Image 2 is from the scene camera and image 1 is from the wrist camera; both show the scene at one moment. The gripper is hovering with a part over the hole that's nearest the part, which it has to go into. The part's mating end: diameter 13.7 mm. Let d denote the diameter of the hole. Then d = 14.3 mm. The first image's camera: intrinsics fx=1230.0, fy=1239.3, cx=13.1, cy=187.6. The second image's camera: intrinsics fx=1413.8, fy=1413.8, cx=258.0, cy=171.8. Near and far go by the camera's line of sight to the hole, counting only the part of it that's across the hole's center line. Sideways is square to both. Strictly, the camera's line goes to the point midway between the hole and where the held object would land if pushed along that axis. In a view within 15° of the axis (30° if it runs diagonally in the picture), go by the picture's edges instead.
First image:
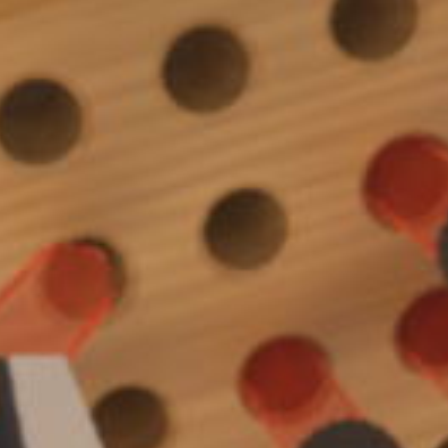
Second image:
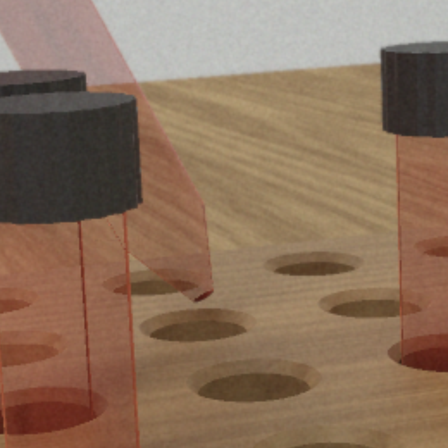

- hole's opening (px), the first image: x=86, y=282
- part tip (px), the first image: x=94, y=257
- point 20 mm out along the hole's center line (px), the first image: x=105, y=332
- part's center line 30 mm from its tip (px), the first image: x=29, y=332
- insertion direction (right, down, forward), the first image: [-0.08, -0.29, 0.95]
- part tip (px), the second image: x=203, y=296
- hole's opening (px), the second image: x=198, y=324
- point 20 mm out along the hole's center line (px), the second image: x=191, y=189
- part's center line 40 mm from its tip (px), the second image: x=71, y=61
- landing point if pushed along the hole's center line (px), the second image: x=204, y=314
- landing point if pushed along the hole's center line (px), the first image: x=91, y=251

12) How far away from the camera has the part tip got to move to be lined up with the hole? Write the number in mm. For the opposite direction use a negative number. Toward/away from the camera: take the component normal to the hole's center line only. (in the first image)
+5

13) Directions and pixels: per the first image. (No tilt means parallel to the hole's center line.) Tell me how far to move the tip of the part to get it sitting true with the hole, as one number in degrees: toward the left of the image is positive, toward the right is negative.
24°

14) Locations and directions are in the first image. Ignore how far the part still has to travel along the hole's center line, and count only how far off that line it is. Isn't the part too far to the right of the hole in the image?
Yes
